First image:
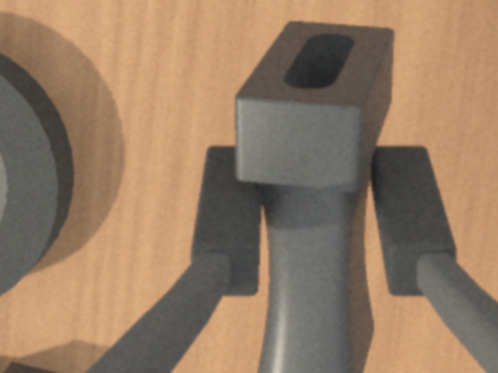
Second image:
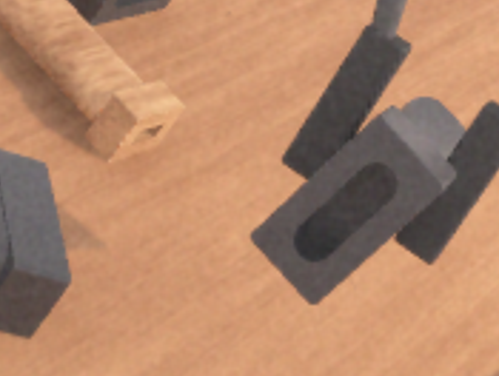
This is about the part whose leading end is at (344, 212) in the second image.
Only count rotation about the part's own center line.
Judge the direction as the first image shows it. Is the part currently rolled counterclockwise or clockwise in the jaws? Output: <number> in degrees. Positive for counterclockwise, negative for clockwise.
-13
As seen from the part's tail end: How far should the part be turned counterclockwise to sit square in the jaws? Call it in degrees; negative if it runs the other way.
-13
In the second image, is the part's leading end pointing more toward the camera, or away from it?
Toward
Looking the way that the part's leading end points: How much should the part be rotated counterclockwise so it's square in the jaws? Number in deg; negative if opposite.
-13
